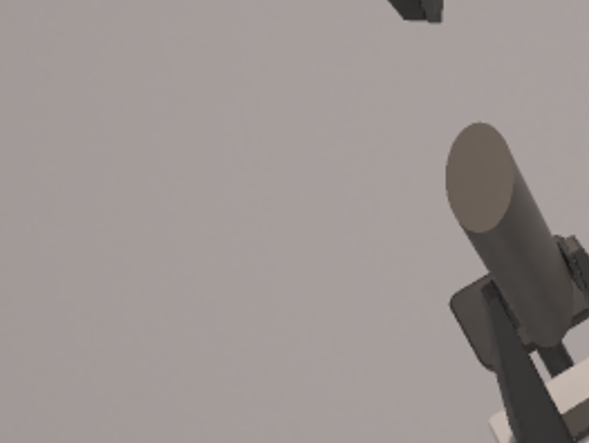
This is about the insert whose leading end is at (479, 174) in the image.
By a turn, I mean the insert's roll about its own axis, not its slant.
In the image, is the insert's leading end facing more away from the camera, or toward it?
Toward
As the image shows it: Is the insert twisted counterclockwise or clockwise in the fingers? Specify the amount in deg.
19° clockwise
